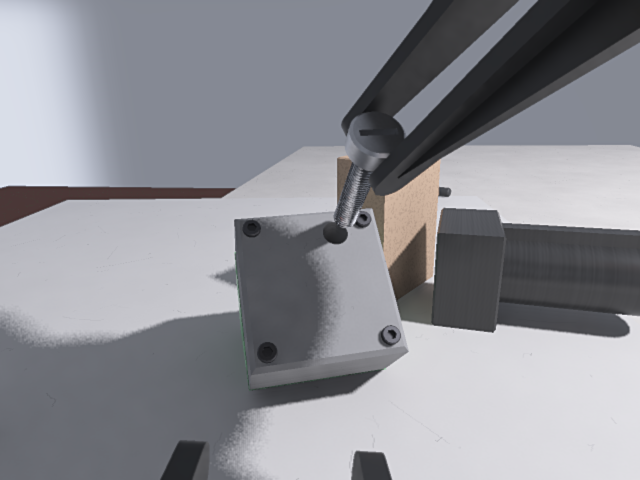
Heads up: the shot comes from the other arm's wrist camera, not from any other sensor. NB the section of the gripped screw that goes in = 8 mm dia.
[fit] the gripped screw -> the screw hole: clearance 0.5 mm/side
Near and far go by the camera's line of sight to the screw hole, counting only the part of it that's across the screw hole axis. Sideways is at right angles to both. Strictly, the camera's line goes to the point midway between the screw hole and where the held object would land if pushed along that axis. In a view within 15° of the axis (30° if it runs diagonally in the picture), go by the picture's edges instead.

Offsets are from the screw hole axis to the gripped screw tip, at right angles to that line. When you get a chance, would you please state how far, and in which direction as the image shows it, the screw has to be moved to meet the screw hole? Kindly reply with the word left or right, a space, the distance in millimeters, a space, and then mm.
left 1.0 mm
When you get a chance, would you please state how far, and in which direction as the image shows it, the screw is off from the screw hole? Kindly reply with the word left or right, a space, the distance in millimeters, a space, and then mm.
right 1.0 mm
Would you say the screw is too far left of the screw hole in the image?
No
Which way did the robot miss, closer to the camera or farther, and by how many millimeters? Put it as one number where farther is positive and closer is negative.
+3.8 mm
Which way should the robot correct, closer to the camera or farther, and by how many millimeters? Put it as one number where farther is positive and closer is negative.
-3.8 mm
